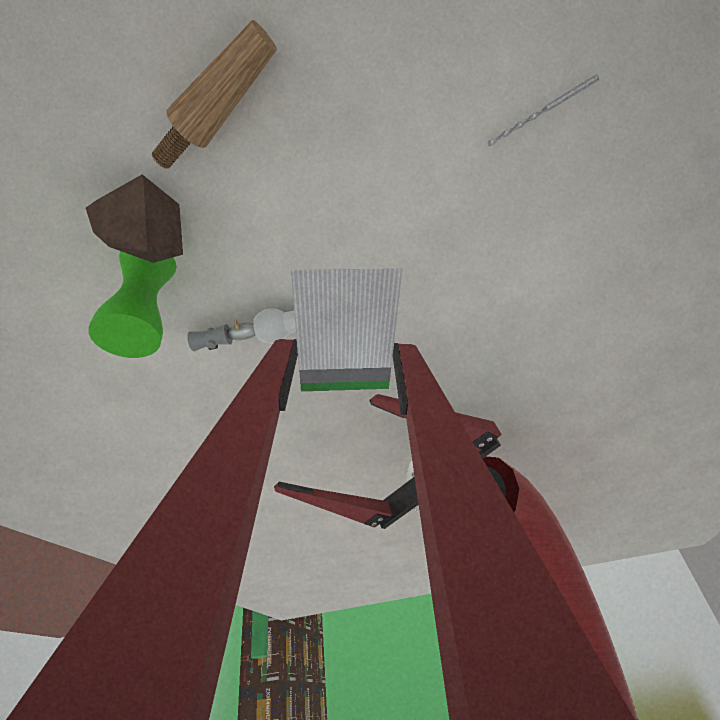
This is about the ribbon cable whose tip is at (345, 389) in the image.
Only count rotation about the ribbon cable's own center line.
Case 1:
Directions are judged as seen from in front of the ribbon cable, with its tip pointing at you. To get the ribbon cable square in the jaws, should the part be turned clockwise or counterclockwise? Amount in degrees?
5 degrees counterclockwise
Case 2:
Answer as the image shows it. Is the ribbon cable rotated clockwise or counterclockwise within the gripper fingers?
counterclockwise
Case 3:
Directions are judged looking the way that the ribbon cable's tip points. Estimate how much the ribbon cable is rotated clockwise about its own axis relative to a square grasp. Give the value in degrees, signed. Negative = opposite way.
-5
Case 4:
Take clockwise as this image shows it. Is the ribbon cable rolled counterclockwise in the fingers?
yes
